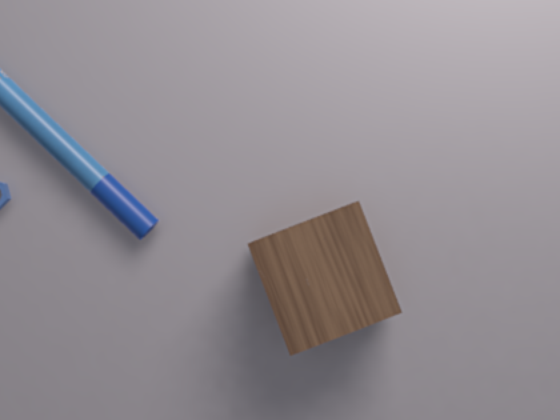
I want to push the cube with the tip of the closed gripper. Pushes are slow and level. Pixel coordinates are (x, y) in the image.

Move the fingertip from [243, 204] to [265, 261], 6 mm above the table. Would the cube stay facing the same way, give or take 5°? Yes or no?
No
